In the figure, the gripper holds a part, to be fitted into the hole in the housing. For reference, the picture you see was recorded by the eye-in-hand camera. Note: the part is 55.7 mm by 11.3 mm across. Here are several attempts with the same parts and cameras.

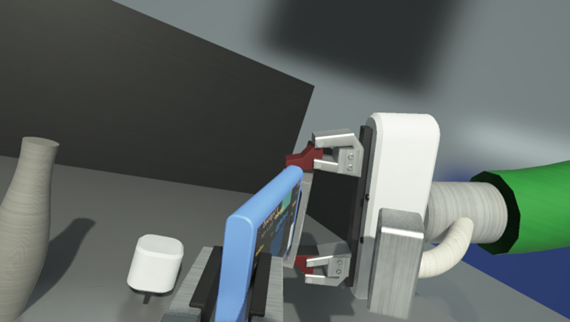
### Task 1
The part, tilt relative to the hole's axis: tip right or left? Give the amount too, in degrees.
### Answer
7° right
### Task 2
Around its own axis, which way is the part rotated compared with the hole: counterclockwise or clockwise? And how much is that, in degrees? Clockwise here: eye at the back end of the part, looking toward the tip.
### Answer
1° counterclockwise
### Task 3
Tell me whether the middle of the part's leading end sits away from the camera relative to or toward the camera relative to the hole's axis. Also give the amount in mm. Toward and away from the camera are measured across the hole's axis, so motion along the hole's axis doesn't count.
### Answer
16.9 mm toward

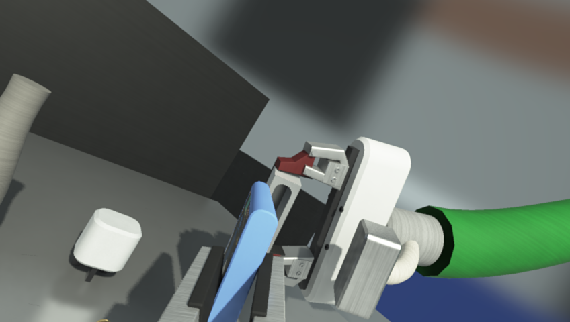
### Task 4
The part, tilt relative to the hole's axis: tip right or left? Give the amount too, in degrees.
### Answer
3° left
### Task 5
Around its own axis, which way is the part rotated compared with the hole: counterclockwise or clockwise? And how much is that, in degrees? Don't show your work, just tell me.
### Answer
1° counterclockwise
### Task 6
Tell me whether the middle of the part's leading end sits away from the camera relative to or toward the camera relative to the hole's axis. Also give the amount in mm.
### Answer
5.6 mm toward

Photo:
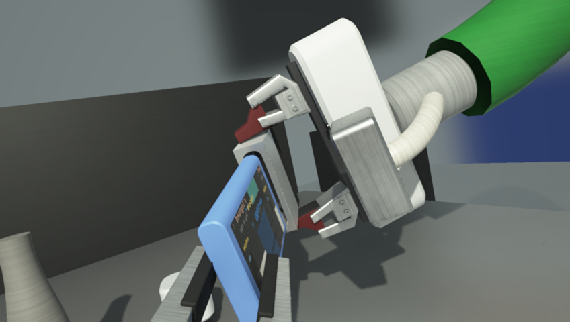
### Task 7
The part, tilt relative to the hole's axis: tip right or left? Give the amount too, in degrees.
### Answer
0°
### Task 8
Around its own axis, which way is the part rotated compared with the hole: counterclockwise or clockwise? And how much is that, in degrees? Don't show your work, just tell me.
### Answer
0°
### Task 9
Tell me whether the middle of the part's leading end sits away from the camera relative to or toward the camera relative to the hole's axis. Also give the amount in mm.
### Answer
0.0 mm
